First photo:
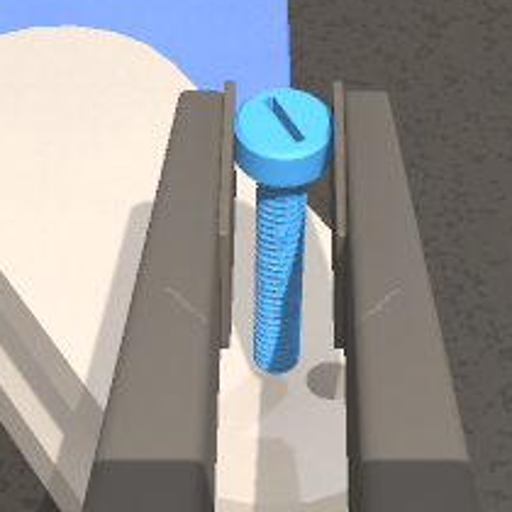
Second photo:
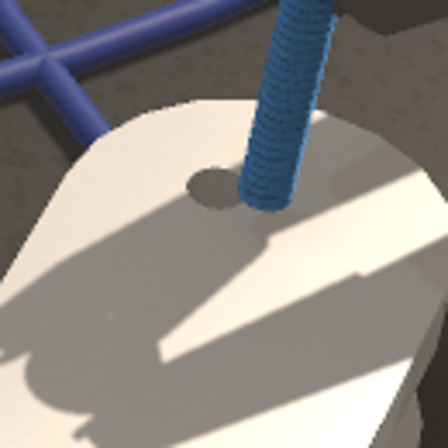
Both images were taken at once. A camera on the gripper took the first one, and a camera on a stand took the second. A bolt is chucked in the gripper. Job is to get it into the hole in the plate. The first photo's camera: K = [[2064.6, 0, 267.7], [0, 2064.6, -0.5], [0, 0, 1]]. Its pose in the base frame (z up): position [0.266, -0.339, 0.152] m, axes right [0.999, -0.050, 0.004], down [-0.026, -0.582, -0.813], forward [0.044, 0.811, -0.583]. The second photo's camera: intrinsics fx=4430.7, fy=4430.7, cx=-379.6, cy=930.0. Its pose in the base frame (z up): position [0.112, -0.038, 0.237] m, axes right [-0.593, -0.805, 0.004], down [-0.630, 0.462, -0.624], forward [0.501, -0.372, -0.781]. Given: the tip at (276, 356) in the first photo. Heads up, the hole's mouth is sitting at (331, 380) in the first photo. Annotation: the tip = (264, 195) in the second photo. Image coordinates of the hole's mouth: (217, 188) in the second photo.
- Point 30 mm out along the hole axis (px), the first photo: (340, 105)
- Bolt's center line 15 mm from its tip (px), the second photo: (305, 19)
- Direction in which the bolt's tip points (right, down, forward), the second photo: [-0.08, 0.67, 0.74]
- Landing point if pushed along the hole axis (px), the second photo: (259, 226)
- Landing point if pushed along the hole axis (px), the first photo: (276, 380)
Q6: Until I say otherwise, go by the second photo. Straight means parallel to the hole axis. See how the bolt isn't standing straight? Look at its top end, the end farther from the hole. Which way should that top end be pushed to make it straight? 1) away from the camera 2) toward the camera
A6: 2
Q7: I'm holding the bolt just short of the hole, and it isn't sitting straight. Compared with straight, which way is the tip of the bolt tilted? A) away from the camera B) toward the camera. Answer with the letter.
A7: B
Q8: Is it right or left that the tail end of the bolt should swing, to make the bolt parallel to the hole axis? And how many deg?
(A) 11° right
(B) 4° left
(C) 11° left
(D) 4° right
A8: B
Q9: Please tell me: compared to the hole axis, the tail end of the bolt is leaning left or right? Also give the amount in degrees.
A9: Right, 4°
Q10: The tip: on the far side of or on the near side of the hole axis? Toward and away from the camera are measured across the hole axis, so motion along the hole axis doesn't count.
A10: Near side
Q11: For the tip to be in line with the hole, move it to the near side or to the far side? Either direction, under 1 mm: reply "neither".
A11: Far side
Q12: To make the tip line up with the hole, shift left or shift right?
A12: Left
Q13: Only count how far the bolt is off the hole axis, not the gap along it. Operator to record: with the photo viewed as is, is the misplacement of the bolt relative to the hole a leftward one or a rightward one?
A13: Rightward
